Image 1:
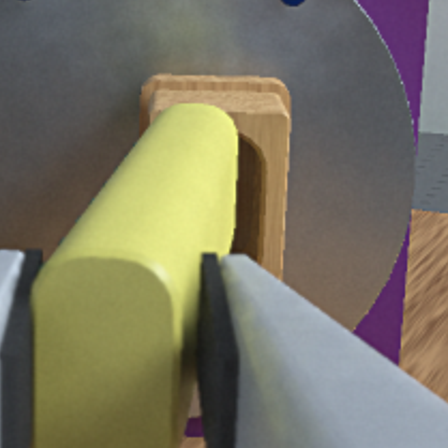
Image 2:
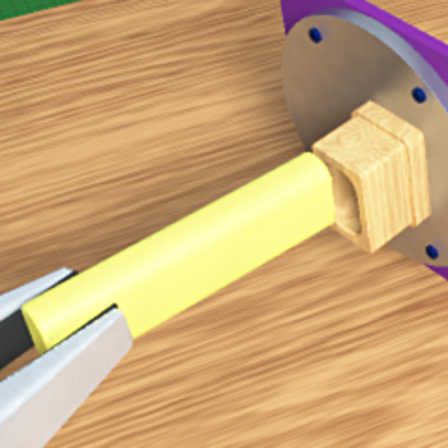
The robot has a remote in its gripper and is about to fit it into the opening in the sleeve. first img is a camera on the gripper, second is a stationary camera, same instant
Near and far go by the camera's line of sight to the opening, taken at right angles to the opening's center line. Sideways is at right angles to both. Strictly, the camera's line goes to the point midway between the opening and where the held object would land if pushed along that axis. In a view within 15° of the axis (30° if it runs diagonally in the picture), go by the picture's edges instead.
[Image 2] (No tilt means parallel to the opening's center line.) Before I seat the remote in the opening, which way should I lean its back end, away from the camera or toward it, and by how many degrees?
Toward the camera, by 3 degrees.

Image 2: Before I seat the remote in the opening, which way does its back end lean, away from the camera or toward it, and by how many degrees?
Away from the camera, by 3 degrees.

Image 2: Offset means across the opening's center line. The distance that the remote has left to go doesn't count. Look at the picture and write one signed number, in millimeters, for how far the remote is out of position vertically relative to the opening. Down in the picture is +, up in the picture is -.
-8.6 mm

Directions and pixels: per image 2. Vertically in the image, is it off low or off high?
High

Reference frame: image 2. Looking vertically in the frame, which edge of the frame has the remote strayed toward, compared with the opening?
The top edge

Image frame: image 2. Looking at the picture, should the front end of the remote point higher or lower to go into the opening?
higher

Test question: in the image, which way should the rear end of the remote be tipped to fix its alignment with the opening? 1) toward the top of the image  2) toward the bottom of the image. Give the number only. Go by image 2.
2
